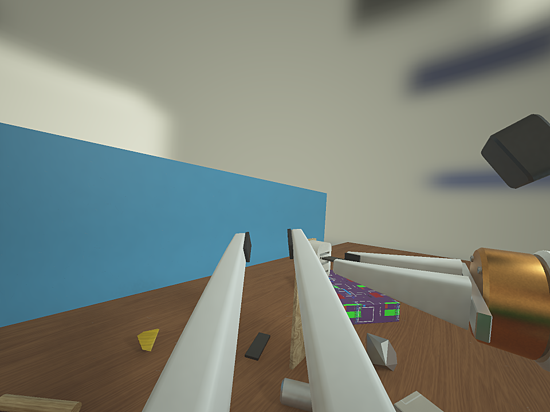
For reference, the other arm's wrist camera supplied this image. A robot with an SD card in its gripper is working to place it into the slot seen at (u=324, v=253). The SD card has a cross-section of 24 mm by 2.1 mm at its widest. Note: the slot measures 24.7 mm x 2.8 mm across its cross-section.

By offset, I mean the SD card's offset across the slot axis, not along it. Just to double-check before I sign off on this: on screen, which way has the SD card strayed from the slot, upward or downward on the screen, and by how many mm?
Downward, 3.7 mm

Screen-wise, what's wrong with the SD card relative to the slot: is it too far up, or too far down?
It's too far down on the screen.

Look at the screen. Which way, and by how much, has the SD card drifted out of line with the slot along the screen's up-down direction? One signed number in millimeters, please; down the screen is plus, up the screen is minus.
+3.7 mm

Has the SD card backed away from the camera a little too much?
No

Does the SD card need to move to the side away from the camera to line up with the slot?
Yes

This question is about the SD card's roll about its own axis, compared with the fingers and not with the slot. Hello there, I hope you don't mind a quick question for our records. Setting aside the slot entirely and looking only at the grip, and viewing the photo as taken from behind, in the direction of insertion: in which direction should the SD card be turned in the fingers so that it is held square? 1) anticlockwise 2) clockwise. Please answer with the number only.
1

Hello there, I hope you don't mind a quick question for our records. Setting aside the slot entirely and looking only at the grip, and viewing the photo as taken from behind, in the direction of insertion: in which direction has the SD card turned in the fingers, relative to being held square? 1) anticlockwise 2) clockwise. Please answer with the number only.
2

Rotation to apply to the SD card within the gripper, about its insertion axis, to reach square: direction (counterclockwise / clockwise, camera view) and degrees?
counterclockwise, 9.5°
